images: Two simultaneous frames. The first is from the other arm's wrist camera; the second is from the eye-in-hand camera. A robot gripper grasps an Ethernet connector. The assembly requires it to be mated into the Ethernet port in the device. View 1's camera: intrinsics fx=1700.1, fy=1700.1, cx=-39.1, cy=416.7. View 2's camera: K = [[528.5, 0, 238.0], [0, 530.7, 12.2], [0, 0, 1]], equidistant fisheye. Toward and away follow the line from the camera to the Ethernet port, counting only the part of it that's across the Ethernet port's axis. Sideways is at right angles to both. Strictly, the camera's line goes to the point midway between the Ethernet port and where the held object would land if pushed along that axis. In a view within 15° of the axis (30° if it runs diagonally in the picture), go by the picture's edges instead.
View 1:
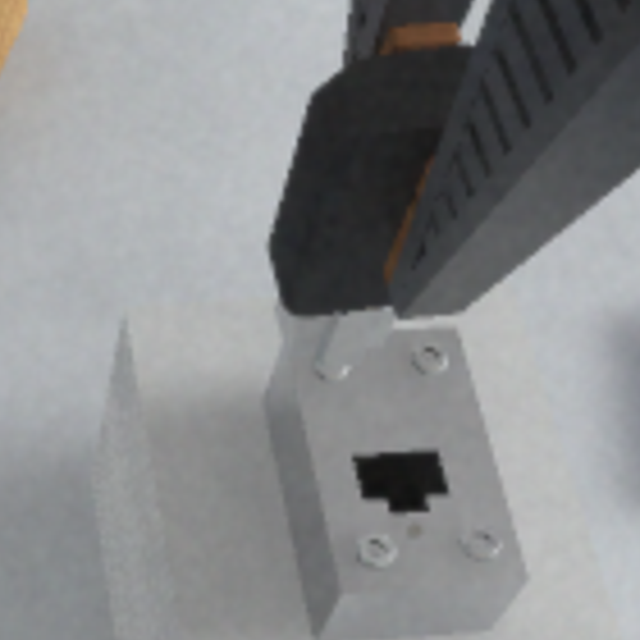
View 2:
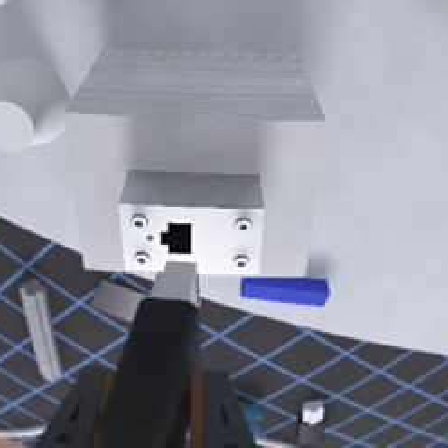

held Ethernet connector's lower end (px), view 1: (328, 327)
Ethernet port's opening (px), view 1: (400, 475)
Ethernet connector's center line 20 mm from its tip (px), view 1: (360, 245)
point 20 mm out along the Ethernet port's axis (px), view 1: (440, 401)
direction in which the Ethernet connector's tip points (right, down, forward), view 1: [0.02, 0.40, 0.92]
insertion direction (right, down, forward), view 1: [-0.03, 0.50, 0.87]
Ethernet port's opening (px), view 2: (179, 239)
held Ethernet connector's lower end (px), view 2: (183, 280)
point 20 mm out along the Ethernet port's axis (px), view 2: (175, 288)
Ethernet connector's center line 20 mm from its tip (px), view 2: (167, 347)
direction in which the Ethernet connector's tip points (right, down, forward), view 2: [0.07, -0.21, 0.98]
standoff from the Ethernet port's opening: 0.0341 m
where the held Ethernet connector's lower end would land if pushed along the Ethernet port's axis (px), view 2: (190, 192)
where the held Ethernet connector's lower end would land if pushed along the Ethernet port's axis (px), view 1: (274, 463)

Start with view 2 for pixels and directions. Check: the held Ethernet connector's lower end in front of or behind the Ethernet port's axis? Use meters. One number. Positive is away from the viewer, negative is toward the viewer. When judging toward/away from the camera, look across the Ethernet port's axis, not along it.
-0.0171

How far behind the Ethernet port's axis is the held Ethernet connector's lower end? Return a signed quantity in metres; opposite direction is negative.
-0.0171

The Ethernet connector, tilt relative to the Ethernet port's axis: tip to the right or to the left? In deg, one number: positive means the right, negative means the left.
6

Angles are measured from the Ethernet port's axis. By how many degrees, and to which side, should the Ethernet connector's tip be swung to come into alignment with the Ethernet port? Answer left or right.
6 degrees, left

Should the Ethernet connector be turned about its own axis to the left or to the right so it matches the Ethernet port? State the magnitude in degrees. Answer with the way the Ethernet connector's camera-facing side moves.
3 degrees right

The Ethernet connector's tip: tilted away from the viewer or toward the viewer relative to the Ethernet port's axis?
away

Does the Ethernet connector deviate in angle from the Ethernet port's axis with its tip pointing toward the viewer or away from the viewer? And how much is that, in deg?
3 degrees away

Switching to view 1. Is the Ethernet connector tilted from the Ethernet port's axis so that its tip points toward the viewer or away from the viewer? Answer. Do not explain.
away
